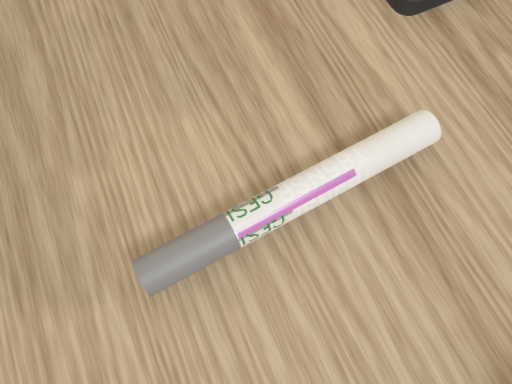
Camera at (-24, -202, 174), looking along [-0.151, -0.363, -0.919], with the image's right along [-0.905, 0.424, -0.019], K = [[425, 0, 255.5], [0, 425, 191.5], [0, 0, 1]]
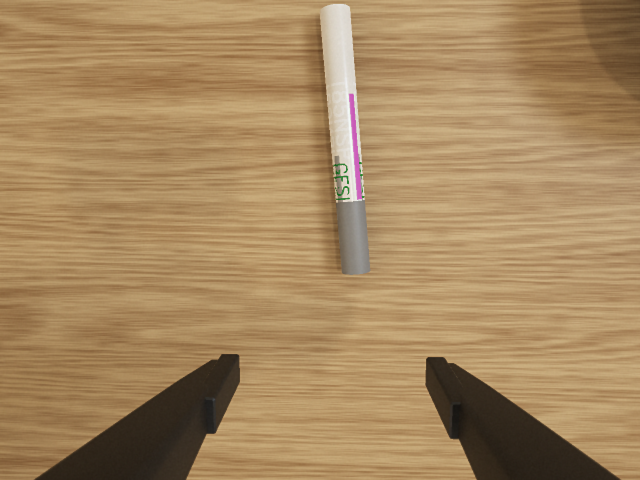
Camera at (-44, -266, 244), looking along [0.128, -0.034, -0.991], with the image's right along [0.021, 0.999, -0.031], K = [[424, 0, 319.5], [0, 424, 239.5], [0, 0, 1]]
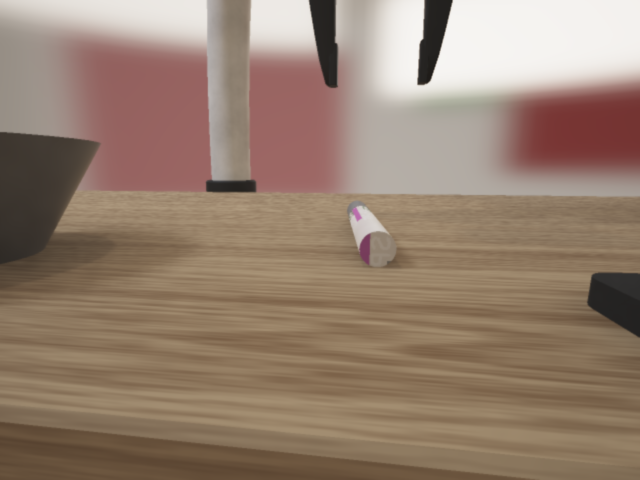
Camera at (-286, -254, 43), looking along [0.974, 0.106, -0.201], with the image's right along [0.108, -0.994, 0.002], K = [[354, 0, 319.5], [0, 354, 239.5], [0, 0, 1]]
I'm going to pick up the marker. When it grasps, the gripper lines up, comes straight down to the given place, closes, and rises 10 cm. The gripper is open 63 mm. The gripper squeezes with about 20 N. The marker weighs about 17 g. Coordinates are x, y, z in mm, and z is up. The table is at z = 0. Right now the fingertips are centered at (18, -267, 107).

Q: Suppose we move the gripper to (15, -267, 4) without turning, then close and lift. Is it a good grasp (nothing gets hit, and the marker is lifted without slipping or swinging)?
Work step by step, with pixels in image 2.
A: Open fingertips: (279, 288) and (388, 289)
Their height above the table: 4 mm
Way in: clear.
Between the pads: nothing. They close 7 mm to the side of it.
Answer: No.
